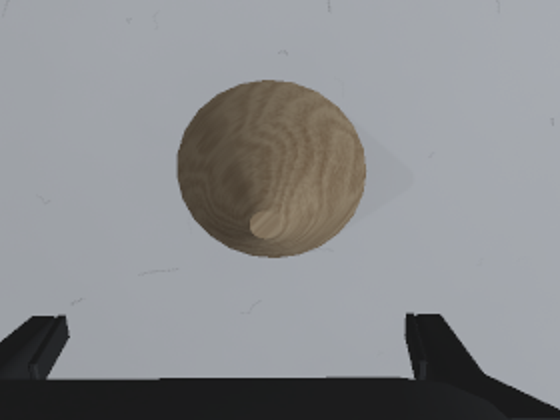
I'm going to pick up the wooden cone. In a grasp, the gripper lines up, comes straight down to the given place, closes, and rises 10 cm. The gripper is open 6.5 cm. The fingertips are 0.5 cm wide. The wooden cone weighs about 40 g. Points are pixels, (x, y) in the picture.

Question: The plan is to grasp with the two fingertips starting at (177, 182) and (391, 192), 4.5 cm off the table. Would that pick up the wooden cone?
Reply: No
